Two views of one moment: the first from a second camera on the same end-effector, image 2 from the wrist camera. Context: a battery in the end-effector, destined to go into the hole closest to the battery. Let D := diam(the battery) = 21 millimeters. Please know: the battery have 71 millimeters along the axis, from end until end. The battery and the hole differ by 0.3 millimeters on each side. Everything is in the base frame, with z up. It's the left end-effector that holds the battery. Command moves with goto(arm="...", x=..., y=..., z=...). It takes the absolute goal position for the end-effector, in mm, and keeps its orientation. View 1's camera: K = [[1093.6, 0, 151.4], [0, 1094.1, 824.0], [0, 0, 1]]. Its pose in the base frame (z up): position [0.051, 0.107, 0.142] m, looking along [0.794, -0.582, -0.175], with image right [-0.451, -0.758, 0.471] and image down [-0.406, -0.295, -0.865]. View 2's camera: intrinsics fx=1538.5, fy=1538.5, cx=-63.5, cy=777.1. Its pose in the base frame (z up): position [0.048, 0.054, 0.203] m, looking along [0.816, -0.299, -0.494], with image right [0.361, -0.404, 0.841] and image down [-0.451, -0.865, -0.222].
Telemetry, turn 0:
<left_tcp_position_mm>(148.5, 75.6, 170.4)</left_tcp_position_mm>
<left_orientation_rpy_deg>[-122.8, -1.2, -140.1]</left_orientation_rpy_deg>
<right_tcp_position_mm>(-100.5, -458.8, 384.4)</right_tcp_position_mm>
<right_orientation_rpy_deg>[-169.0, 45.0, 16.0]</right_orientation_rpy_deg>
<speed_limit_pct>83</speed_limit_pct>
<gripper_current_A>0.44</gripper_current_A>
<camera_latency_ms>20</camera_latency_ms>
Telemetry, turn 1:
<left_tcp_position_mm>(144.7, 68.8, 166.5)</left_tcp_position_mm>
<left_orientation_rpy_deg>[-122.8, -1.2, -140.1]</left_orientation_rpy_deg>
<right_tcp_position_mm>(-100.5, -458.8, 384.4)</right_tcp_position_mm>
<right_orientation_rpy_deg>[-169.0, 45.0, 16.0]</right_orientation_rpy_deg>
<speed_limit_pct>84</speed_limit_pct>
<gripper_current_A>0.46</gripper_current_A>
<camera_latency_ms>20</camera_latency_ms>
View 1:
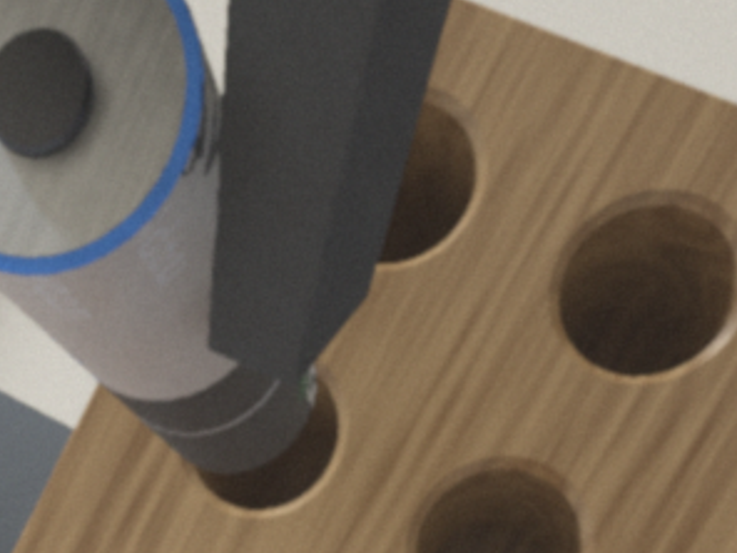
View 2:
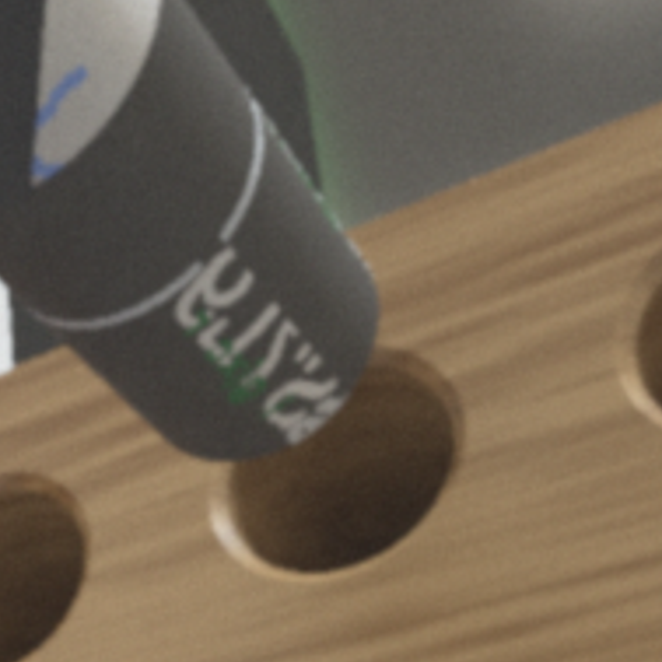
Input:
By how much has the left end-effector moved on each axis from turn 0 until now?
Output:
(-3.8, -6.8, -3.9)

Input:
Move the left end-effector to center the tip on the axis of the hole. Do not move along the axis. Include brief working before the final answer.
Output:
Now at (144.7, 68.8, 166.5)
Move by (-0.6, -0.6, 0.0)
x: 144.7 - 0.6 = 144.1
y: 68.8 - 0.6 = 68.2
z: 166.5 + 0.0 = 166.5
Answer: goto(arm="left", x=144.1, y=68.2, z=166.5)
